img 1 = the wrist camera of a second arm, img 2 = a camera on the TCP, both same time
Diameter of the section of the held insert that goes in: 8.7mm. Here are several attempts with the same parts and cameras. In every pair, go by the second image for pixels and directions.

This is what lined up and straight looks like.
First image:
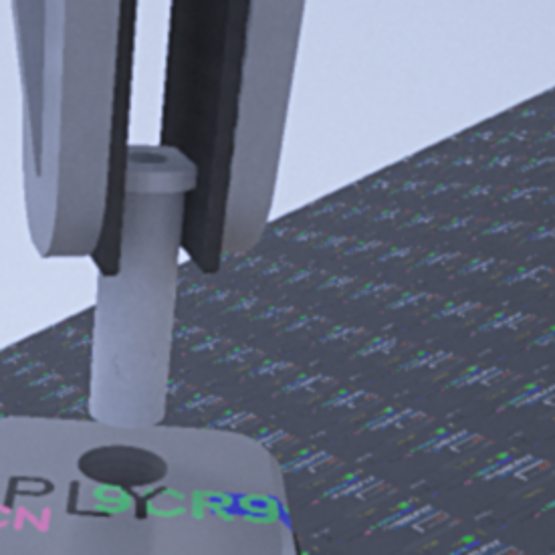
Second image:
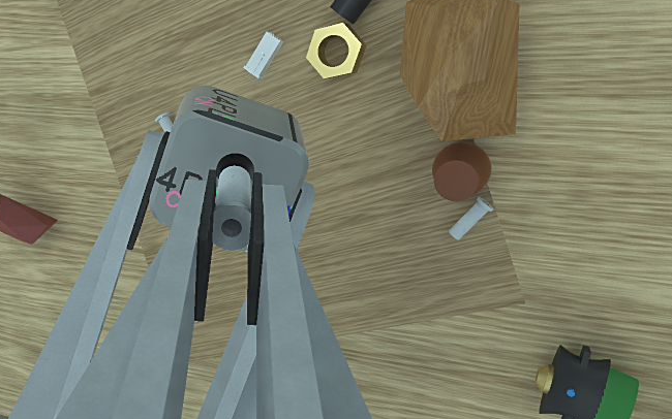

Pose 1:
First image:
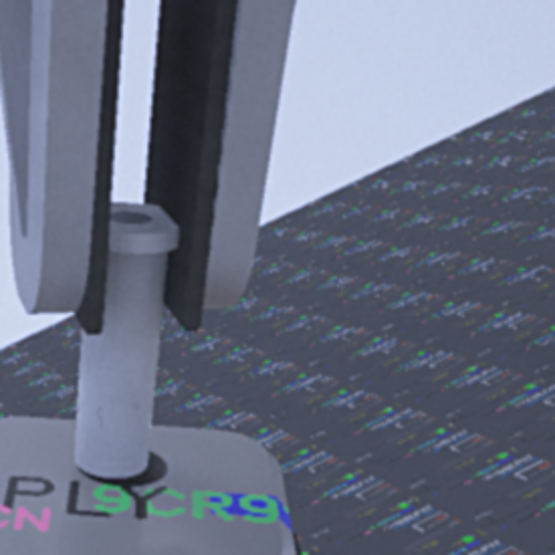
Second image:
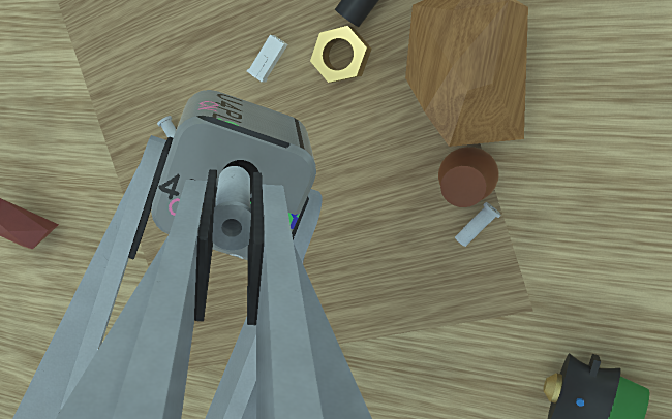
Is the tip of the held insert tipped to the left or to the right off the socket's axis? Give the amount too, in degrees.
0.4° left
